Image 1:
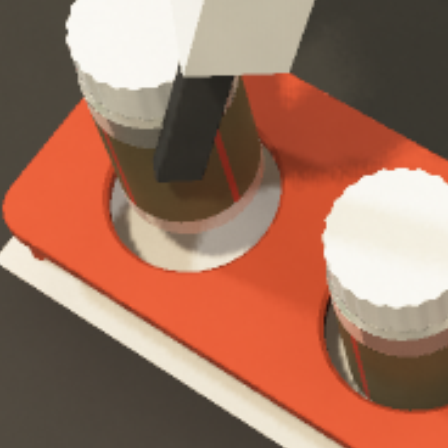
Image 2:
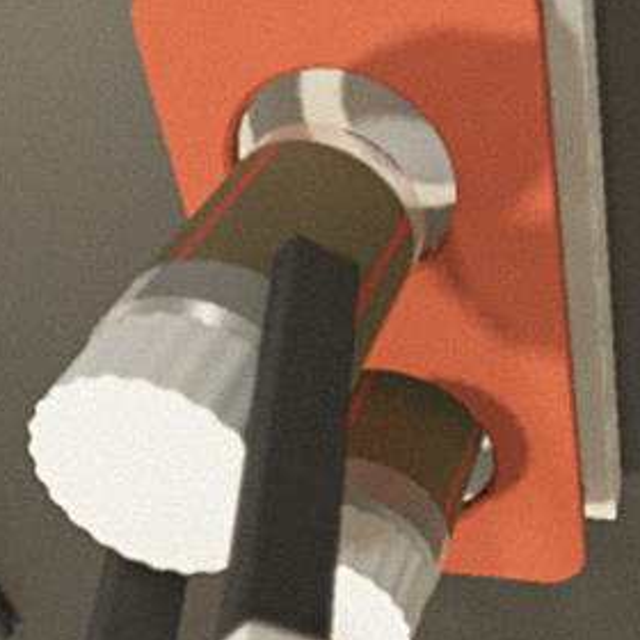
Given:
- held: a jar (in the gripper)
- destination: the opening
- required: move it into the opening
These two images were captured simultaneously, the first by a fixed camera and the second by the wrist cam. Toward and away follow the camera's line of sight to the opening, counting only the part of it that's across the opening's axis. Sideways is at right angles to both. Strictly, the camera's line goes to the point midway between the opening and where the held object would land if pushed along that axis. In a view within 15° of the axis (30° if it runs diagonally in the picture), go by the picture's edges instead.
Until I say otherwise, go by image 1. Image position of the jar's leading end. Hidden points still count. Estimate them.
(194, 172)
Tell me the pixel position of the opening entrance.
(193, 189)
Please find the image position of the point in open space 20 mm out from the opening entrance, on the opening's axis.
(178, 146)
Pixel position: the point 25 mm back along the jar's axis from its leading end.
(174, 117)
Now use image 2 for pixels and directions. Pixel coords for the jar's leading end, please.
(332, 207)
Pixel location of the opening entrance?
(339, 182)
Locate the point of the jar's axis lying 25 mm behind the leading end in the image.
(274, 294)
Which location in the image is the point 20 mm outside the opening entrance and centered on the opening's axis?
(295, 245)
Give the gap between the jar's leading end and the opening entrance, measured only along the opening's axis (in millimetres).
7.0
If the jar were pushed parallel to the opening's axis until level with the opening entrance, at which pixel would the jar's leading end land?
(346, 186)
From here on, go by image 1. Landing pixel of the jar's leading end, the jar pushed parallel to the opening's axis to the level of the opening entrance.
(199, 186)
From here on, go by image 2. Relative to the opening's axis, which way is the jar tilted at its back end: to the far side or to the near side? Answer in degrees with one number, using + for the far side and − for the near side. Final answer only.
0.0
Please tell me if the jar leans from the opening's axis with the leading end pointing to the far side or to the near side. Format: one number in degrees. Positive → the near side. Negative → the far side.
0.0
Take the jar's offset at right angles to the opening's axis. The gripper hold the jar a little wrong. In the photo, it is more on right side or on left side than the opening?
Right side
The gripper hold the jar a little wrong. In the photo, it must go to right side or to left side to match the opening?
Left side
